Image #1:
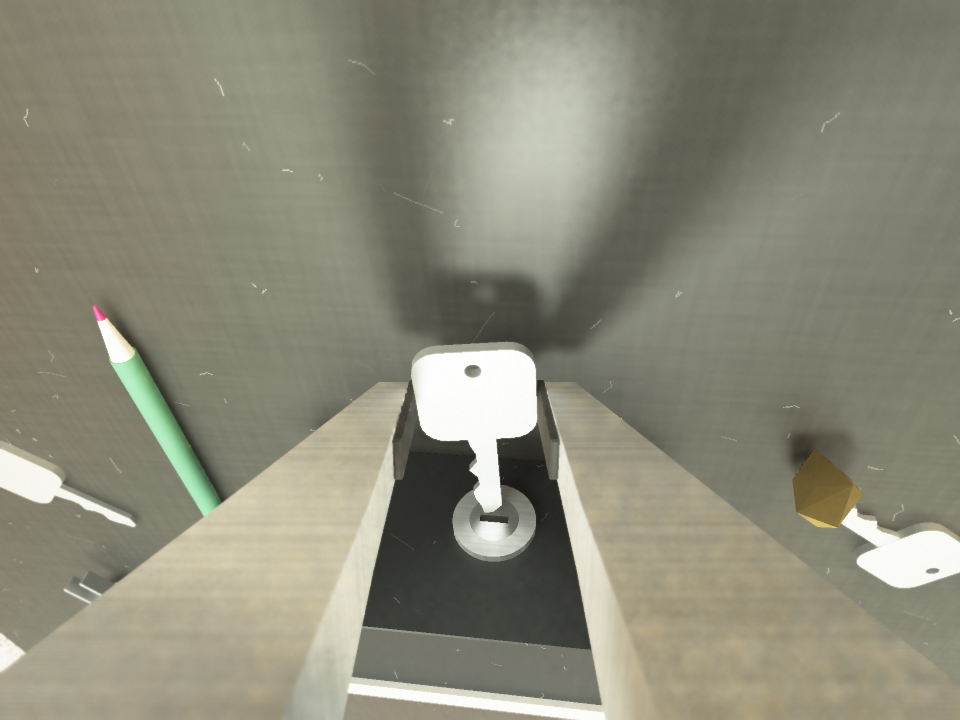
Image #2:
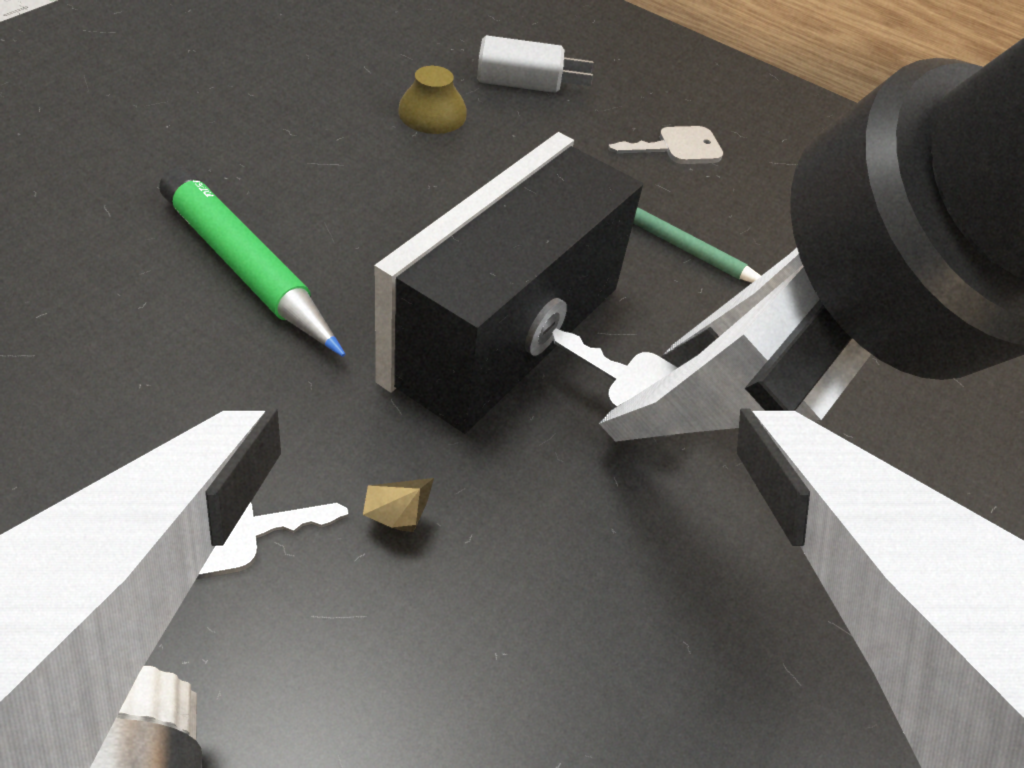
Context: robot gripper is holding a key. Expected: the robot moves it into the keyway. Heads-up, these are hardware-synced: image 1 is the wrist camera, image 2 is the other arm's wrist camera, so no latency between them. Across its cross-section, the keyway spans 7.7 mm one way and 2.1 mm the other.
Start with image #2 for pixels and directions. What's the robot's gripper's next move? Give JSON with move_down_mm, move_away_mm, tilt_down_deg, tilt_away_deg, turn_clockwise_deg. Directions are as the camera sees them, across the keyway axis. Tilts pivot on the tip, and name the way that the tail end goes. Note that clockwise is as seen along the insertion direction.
{"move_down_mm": 0.0, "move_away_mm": -2.6, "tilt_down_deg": -1, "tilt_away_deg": -3, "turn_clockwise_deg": 7}
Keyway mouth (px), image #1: [494, 518]
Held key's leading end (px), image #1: [488, 509]
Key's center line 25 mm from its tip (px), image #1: [481, 447]
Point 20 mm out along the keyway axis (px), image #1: [491, 474]
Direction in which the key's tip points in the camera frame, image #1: [0.08, 0.76, 0.65]
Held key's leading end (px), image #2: [553, 331]
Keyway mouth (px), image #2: [548, 328]
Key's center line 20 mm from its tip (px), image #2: [599, 359]
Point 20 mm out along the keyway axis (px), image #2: [594, 355]
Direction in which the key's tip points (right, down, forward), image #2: [-0.81, -0.52, 0.27]
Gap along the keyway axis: 1.4 mm
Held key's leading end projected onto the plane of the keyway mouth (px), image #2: [550, 329]
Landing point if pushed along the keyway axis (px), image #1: [488, 512]
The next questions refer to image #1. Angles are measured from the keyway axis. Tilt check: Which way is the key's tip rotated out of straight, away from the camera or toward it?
The tip is rotated 3° toward the camera.
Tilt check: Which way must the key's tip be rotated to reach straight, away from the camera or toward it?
The tip must be rotated 3° away from the camera.
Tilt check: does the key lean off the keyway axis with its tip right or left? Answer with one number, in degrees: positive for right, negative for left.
1
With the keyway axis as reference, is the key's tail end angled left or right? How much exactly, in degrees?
1° left
